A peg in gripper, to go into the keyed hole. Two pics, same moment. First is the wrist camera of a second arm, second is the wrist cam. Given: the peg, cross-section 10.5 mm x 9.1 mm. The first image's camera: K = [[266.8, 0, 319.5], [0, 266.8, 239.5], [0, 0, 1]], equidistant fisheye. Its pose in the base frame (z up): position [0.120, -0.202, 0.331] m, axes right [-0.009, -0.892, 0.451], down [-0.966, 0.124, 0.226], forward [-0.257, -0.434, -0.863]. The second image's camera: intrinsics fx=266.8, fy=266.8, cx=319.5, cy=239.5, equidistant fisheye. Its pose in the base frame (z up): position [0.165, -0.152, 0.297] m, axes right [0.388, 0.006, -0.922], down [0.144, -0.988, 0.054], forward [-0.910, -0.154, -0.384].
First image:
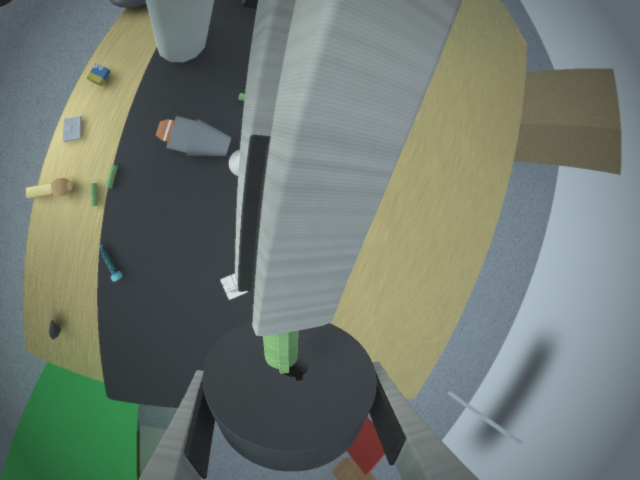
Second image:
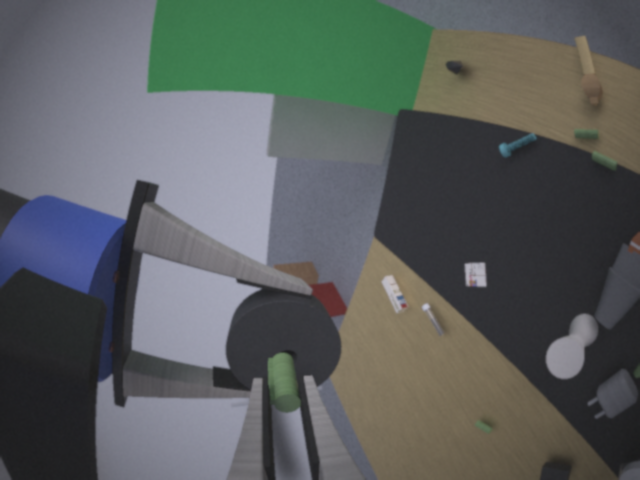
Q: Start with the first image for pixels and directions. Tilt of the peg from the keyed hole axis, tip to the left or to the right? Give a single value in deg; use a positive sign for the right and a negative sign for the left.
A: 0

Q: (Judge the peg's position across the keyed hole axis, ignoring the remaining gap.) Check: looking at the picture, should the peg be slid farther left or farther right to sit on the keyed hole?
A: Farther right

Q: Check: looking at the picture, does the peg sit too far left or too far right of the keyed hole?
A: Too far left

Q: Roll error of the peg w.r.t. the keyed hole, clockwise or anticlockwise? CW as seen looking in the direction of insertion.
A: Clockwise

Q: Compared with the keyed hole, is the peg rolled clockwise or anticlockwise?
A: Clockwise

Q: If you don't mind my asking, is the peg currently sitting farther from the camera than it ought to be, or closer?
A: closer
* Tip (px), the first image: [281, 356]
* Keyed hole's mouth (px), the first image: [294, 365]
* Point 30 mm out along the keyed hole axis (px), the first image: [296, 290]
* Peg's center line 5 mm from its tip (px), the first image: [280, 344]
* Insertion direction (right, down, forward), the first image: [-0.08, 0.90, 0.42]
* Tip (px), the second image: [282, 361]
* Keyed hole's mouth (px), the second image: [287, 358]
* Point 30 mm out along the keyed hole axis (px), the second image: [295, 400]
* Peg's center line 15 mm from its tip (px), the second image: [285, 383]
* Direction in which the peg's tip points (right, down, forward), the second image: [-0.18, -0.14, 0.97]
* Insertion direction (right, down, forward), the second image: [-0.20, -0.15, 0.97]
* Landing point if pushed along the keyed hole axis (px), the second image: [280, 349]
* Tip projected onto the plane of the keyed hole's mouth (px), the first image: [281, 377]
